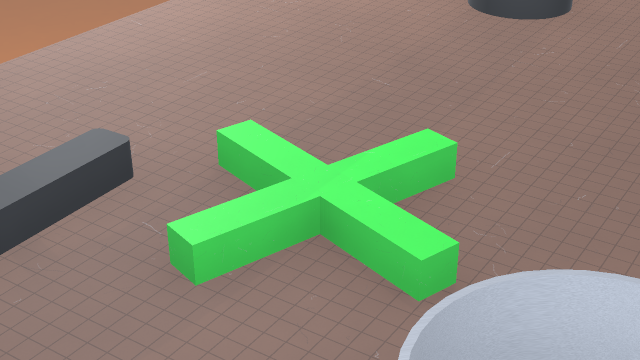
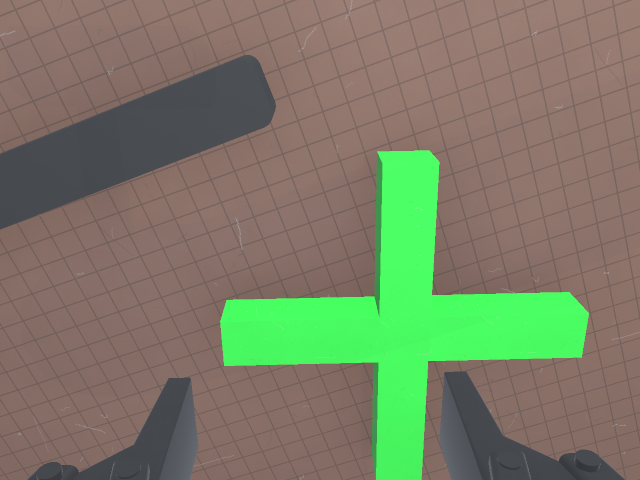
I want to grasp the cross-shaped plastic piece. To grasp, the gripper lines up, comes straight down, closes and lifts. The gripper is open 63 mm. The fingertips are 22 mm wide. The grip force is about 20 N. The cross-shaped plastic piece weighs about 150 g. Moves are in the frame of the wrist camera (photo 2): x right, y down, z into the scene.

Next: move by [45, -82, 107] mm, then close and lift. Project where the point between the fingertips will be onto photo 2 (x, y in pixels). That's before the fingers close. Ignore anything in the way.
[421, 151]

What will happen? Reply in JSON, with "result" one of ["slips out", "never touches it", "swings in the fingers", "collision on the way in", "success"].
{"result": "success"}

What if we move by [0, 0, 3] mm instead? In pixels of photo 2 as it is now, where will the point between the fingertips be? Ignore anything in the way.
[318, 408]

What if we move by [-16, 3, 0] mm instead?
[256, 423]
